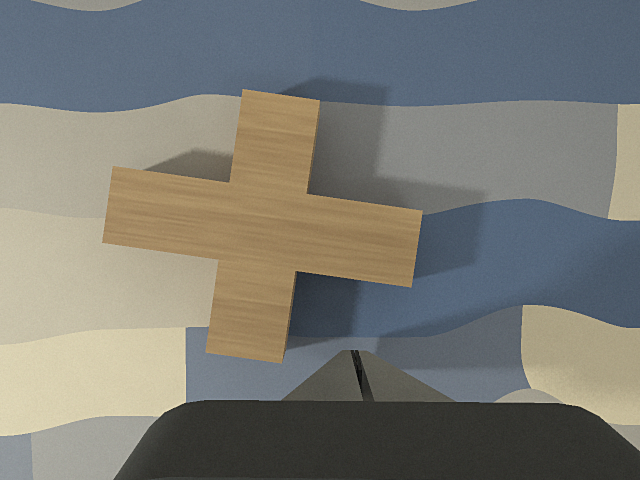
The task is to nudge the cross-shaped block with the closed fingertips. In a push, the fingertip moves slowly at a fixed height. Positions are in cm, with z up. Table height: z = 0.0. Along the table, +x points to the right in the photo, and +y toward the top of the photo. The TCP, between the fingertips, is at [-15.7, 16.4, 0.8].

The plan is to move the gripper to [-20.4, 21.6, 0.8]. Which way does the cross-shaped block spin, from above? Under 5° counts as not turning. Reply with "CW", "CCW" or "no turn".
CW

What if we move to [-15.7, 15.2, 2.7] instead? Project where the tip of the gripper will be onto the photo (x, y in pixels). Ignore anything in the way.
[358, 418]

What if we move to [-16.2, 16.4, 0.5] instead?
[341, 362]

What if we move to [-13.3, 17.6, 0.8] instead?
[412, 337]

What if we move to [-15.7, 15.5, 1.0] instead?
[354, 390]
